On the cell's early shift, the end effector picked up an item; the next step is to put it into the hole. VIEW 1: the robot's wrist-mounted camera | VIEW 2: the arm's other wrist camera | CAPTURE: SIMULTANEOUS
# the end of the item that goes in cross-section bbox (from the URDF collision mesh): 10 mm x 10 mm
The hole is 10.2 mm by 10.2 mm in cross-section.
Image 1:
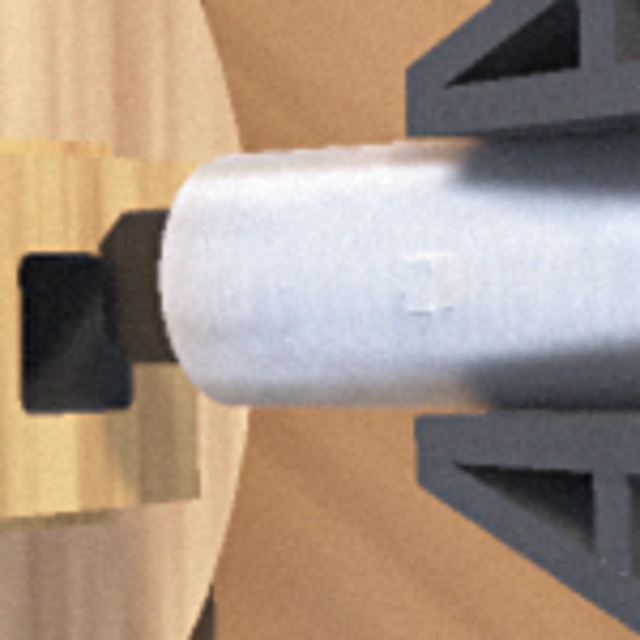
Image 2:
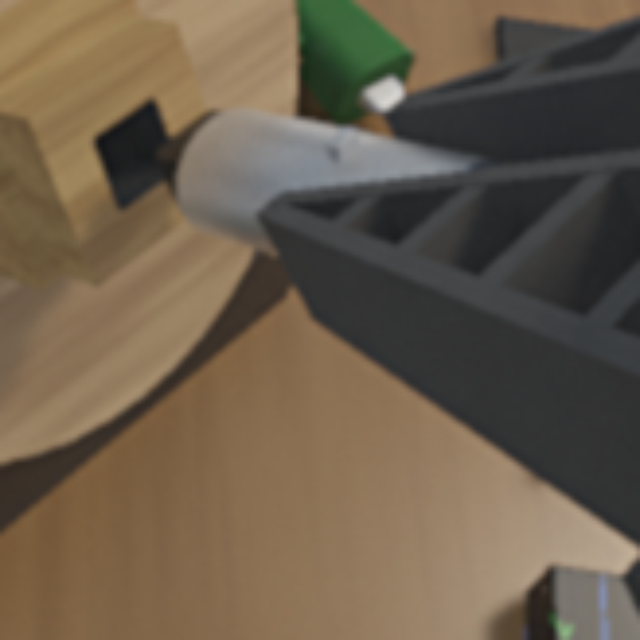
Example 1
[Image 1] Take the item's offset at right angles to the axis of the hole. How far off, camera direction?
2 mm too far from the camera.
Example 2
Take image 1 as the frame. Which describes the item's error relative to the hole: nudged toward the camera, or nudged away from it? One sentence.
It's nudged away from the camera.
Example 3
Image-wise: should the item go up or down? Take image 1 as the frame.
Down
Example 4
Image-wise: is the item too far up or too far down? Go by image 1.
Too far up
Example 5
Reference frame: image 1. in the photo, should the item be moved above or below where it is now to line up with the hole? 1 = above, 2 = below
2
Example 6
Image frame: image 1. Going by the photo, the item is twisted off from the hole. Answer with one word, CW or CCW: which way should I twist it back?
CW
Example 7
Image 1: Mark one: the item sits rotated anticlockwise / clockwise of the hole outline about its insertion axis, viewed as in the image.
anticlockwise
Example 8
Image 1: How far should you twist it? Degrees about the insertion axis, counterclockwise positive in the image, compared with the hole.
-4.1
